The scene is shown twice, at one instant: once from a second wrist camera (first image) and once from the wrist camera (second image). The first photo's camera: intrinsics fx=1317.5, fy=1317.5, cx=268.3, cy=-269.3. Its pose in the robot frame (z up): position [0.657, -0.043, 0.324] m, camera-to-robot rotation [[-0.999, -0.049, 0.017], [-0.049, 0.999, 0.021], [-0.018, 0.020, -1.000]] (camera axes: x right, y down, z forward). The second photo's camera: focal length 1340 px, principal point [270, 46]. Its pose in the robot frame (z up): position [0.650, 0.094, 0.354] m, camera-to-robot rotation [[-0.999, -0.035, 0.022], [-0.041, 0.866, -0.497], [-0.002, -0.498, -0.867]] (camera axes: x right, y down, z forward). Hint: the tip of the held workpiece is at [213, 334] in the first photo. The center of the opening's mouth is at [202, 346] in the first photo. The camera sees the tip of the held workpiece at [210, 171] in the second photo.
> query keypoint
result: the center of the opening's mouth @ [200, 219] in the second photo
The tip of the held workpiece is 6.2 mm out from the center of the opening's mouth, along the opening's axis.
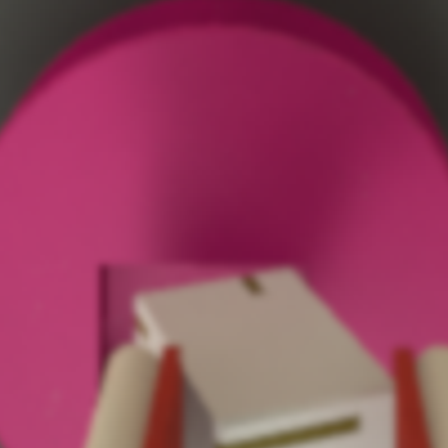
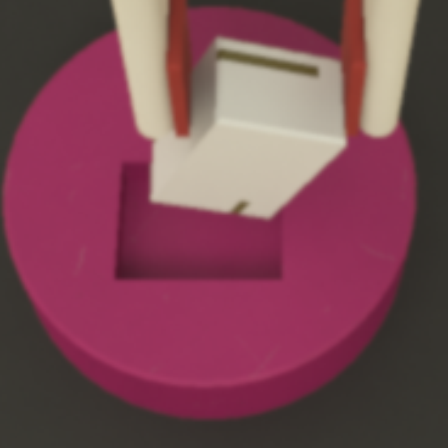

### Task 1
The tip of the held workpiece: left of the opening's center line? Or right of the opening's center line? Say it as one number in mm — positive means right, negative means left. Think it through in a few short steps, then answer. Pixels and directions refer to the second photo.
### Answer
Tip at [210, 171], opening at [200, 219]
Gap along the axis ≈ 6.2 mm
Pushed straight in, it lands at [212, 190]
Its miss has a component of 15.0 px right
Scale that way ≈ 7.38 px/mm
Offset = 15.0 / 7.38 = 2.0 mm
Answer: 2.0
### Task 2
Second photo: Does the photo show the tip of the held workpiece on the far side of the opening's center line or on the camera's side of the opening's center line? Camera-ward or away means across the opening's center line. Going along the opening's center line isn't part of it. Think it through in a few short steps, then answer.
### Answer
The second photo: tip at [210, 171], opening at [200, 219]
The first photo: tip at [213, 334], opening at [202, 346]
Let g be the gap along the axis, d the offset away from the second photo's camera, and s the offset to the right in the second photo
s ≈ 2.0 mm
In the second photo it looks 6.1 mm out along the axis: 0.39 g + 0.92 d - 0.01 s = 6.1
In the first photo it looks -1.2 mm out along the axis: 0.44 g - 0.87 d - 0.23 s = -1.2
Solving: g = 6.2 mm, d = 4.0 mm
Answer: far side
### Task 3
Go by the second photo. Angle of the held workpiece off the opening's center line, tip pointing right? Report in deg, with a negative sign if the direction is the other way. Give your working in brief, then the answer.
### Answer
Tip at [210, 171]
20 mm back along its center line: [266, 107]
If it were straight, that would be at [203, 101]
The difference has a component of 62.2 px right
At about 8.34 px/mm, that's 62.2 / 8.34 = 7.5 mm
Its rear end leans asin(7.5 / 20) = 22° that way, so its tip points left
Answer: -22
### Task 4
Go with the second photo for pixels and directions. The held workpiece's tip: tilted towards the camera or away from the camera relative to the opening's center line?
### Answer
away
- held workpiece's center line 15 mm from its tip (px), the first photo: [266, 409]
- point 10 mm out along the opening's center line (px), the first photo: [195, 395]
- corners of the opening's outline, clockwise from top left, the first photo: [98, 263], [308, 267], [306, 428], [97, 424]
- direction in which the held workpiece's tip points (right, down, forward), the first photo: [-0.36, -0.03, 0.93]
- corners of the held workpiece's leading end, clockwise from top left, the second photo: [156, 127], [263, 145], [264, 215], [153, 199]
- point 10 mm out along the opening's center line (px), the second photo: [196, 189]
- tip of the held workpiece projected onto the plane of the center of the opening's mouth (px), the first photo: [217, 306]
